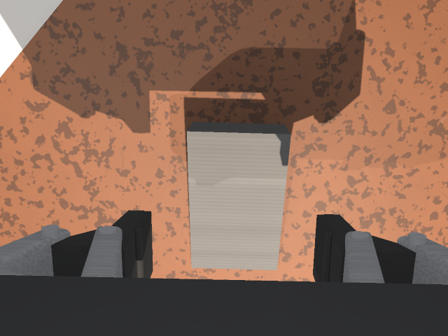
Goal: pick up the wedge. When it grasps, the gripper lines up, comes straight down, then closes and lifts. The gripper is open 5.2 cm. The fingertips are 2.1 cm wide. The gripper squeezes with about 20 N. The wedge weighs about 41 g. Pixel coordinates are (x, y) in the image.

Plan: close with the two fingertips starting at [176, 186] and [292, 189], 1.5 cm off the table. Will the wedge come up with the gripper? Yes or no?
Yes
